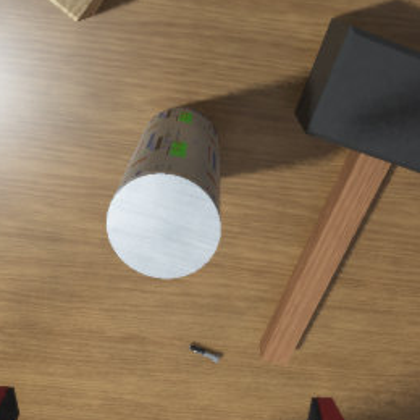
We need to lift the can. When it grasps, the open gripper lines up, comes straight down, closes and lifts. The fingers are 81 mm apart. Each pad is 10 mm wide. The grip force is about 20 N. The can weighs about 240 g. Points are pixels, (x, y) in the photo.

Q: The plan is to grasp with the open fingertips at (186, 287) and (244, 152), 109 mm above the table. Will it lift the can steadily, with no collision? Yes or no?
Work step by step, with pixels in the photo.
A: Way in: clear.
The fingers overlap it by 25 mm from their tips.
They only catch its edge, so the first finger pushes it aside.
Answer: No
